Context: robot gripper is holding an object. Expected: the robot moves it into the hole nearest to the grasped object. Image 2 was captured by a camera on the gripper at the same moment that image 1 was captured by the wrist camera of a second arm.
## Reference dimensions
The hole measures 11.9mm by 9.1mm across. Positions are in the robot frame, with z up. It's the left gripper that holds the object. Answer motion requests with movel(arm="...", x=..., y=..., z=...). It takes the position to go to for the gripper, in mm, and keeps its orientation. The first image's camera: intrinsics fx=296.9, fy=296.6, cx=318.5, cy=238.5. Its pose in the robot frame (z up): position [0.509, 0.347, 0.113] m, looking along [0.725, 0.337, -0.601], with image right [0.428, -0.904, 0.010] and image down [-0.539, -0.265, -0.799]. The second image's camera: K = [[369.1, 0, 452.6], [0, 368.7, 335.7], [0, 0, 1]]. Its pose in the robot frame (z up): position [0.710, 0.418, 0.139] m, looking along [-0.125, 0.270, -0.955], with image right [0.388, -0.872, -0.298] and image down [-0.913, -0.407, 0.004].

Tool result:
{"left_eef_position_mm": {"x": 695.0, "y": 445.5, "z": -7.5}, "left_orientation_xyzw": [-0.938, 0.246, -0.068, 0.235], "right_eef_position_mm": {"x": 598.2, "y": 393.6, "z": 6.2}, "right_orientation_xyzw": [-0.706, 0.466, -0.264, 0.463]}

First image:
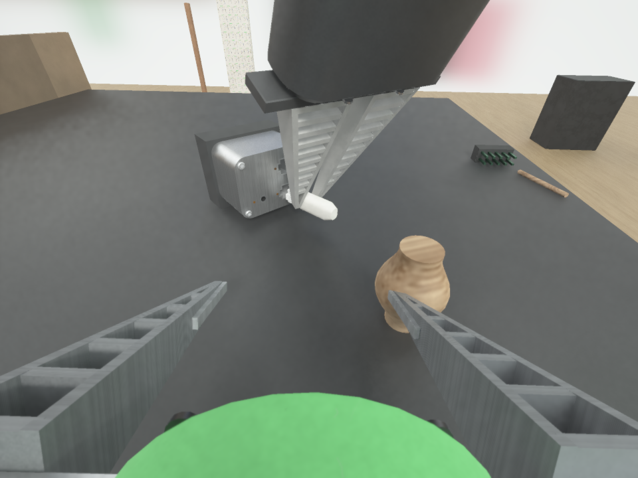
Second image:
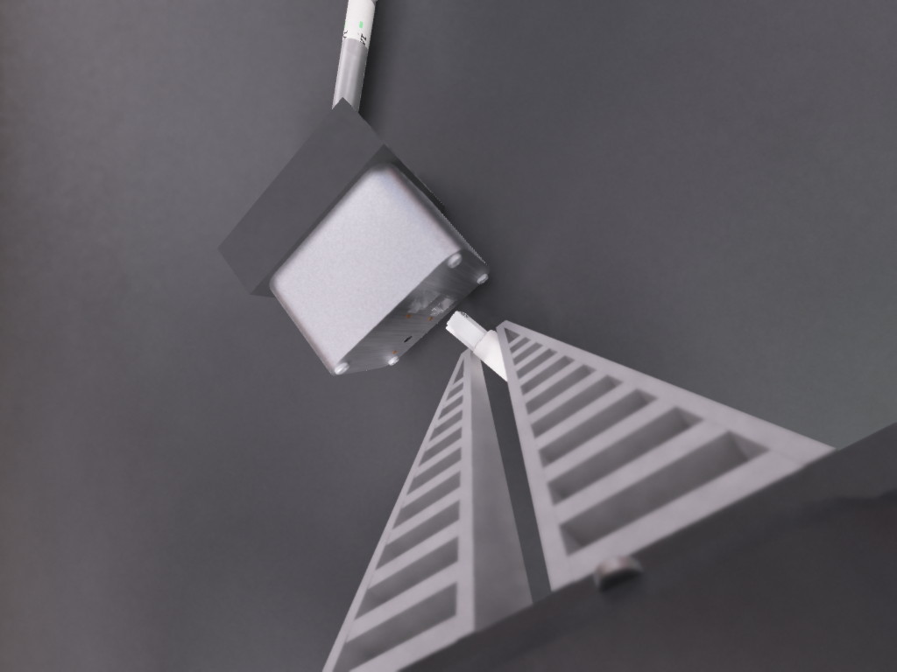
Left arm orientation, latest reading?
[-0.938, 0.246, -0.068, 0.235]
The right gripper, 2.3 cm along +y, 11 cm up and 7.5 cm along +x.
movel(arm="right", x=673.2, y=416.6, z=116.2)
